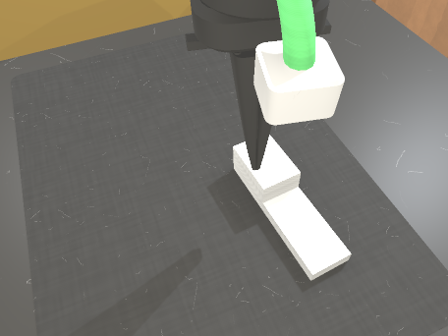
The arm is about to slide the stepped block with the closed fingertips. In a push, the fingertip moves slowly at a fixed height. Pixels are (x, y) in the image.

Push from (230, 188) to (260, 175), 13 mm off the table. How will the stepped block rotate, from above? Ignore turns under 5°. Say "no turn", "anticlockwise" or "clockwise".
clockwise

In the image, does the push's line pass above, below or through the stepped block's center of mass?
Above it
